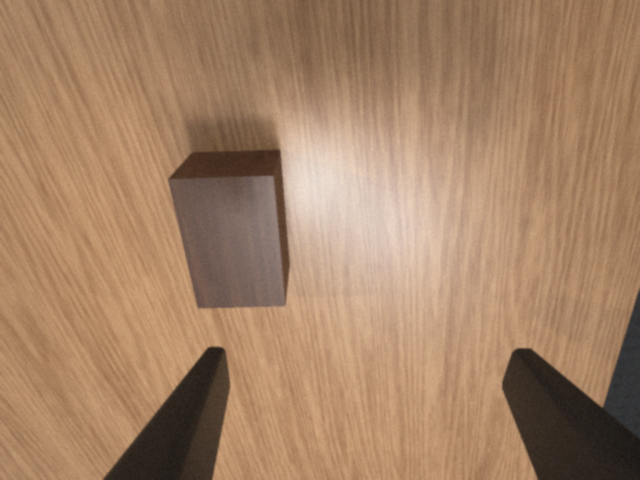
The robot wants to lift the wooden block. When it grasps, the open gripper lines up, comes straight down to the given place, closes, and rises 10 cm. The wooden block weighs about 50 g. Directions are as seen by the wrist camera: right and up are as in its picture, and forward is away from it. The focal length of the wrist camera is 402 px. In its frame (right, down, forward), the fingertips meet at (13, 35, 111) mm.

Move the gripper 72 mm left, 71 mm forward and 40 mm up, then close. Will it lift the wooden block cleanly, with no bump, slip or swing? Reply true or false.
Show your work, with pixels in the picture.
Open fingertips: (104, 228) and (275, 229)
Their height above the table: 16 mm
Way in: a finger hits the wooden block at (273, 262).
Answer: false

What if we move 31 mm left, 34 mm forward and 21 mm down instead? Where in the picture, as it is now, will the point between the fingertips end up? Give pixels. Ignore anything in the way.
(271, 396)
